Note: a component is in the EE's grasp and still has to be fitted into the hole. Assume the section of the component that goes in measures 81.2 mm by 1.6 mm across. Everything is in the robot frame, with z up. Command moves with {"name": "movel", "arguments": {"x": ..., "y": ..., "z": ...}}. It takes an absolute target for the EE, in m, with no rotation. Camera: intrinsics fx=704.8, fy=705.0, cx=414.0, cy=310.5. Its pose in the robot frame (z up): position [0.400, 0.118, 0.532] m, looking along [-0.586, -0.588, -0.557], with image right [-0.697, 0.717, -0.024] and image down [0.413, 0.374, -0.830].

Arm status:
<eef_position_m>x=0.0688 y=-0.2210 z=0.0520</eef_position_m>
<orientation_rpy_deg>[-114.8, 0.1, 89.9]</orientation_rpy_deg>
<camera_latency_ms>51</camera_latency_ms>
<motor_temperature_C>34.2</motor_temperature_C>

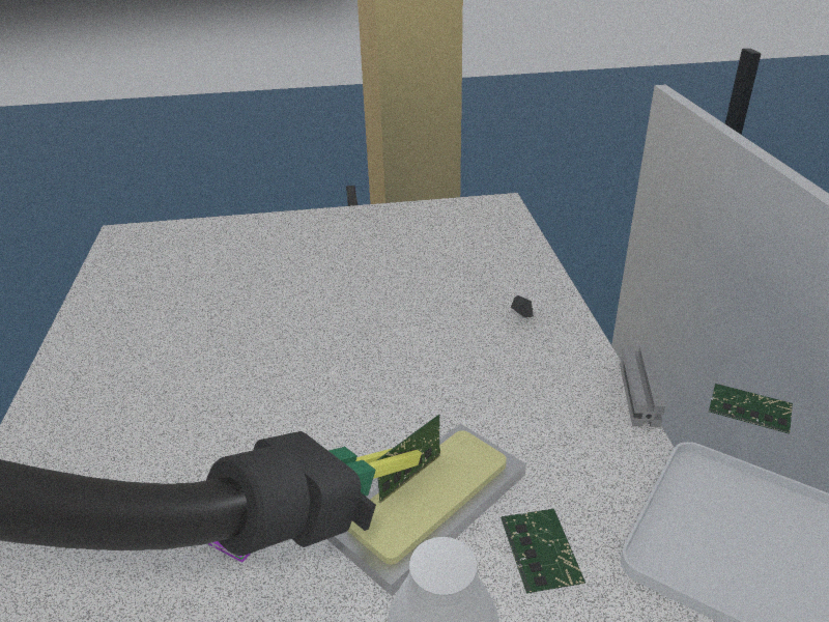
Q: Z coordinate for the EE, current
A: 0.0520 m
